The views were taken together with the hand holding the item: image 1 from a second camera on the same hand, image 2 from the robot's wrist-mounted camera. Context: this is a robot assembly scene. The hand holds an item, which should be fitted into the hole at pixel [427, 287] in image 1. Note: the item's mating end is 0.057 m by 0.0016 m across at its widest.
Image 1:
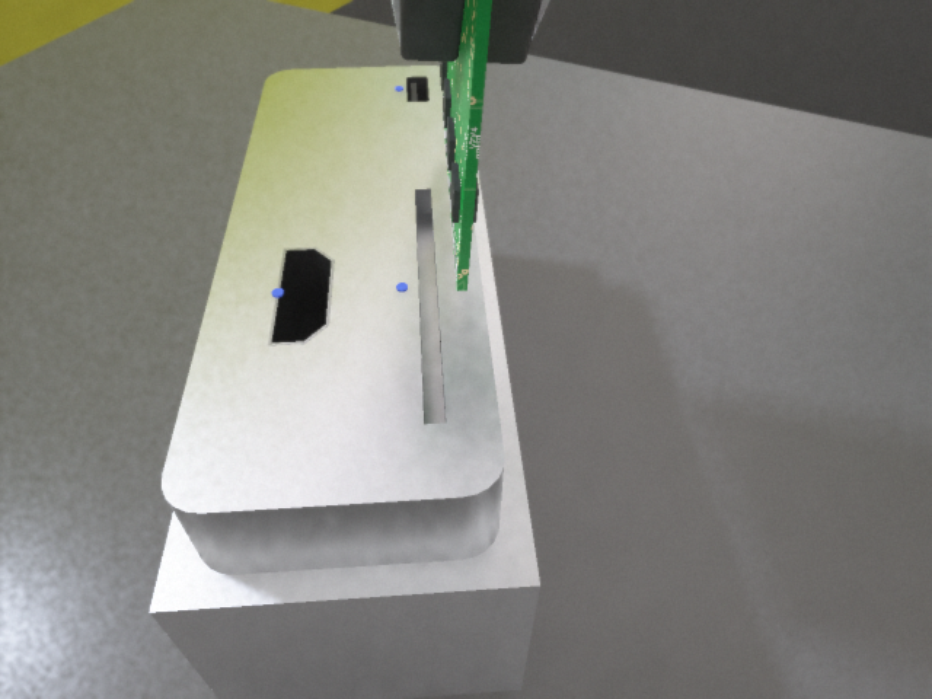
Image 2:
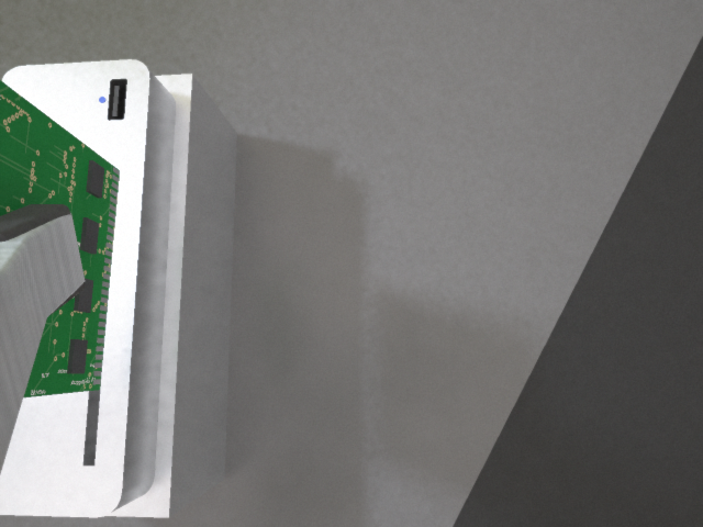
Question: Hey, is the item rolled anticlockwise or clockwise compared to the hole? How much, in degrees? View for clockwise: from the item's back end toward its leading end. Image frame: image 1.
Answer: 1 deg clockwise
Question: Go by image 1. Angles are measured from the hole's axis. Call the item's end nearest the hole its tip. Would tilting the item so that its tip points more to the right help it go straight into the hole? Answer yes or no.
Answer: yes
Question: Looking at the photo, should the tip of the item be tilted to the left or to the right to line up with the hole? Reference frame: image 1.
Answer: To the right.
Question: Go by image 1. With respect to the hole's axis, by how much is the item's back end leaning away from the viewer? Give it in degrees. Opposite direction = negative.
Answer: 1
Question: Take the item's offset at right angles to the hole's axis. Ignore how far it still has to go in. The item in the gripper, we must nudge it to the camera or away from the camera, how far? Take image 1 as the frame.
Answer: To the camera, 18.9 mm.
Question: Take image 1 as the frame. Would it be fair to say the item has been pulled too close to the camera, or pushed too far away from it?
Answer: pushed
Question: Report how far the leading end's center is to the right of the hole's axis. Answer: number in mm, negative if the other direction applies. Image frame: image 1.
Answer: 4.9
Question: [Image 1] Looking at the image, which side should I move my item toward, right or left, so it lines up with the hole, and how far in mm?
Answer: Left, 4.9 mm
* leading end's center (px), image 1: [452, 188]
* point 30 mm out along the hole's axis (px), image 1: [420, 127]
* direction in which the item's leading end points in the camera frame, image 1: [-0.06, 0.69, 0.72]
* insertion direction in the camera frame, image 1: [0.00, 0.68, 0.73]
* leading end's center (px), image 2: [108, 276]
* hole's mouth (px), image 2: [97, 350]
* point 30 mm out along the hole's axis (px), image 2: [16, 349]
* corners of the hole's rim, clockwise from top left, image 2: [100, 242], [111, 241], [94, 466], [82, 465]
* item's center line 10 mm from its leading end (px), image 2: [87, 269]
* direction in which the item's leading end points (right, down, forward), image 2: [0.04, 0.18, 0.98]
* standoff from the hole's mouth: 7.0 mm
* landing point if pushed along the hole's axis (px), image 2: [122, 279]
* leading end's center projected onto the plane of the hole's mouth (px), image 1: [453, 219]
